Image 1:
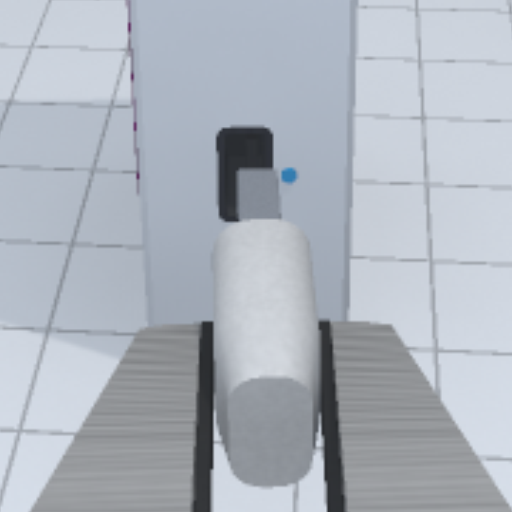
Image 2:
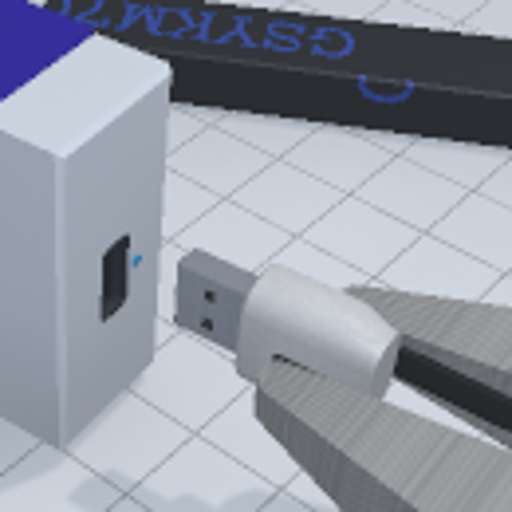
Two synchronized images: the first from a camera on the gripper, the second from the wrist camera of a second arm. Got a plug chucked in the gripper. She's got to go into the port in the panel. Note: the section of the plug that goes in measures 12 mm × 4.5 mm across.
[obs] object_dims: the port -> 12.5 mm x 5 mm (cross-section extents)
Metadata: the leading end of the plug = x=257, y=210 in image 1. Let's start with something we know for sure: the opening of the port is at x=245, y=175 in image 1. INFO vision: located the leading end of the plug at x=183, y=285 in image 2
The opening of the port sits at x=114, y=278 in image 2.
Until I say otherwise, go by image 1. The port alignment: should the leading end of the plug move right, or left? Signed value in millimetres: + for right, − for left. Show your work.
Tip at x=257, y=210, port at x=245, y=175
Gap along the axis ≈ 11.2 mm
Pushed straight in, it lands at x=255, y=150
Its miss has a component of 11.3 px right
Scale that way ≈ 8.33 px/mm
Offset = 11.3 / 8.33 = 1.4 mm
Answer: -1.4
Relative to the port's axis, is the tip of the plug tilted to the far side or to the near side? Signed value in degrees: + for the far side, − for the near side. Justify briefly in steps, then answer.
Tip at x=257, y=210
30 mm back along its center line: x=269, y=419
If it were straight, that would be at x=264, y=419
The difference has a component of 0.0 px to the far side
At about 7.76 px/mm, that's 0.0 / 7.76 = 0.0 mm
Its tail end leans asin(0.0 / 30) = 0° that way
Answer: 0
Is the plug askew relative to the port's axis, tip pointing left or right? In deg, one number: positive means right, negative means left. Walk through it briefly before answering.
Tip at x=257, y=210
30 mm back along its center line: x=269, y=419
If it were straight, that would be at x=264, y=419
The difference has a component of 4.9 px right
At about 10.71 px/mm, that's 4.9 / 10.71 = 0.5 mm
Its tail end leans asin(0.5 / 30) = 1° that way, so its tip points left
Answer: -1
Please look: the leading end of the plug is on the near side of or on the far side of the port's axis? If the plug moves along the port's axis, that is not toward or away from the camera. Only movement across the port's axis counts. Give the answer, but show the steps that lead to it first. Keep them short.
Image 1: tip at x=257, y=210, port at x=245, y=175
Image 2: tip at x=183, y=285, port at x=114, y=278
Let g be the gap along the axis, d the offset away from image 1's camera, and s the offset to the right in image 1
s ≈ 1.4 mm
In image 1 it looks 4.0 mm out along the axis: 0.62 g + 0.79 d - 0.01 s = 4.0
In image 2 it looks 9.3 mm out along the axis: 0.9 g + 0.32 d + 0.29 s = 9.3
Solving: g = 11.2 mm, d = -3.7 mm
Answer: near side
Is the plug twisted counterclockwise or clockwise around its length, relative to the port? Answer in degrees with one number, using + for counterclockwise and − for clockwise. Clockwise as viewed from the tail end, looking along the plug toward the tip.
1
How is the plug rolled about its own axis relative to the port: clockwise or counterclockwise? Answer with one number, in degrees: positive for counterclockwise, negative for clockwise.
1
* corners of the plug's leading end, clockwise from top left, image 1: x=236, y=168, x=277, y=167, x=278, y=251, x=239, y=253
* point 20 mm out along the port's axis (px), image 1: x=247, y=291
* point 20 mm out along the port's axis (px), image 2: x=228, y=334
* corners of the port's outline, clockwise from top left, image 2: x=105, y=255, x=125, y=237, x=123, y=300, x=104, y=318
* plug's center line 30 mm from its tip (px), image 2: x=370, y=374
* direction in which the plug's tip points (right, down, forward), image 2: [-0.80, -0.43, 0.42]
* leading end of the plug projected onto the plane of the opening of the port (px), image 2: x=120, y=255
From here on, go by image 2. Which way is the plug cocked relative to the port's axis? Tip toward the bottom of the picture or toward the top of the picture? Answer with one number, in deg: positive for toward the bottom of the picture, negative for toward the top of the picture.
1
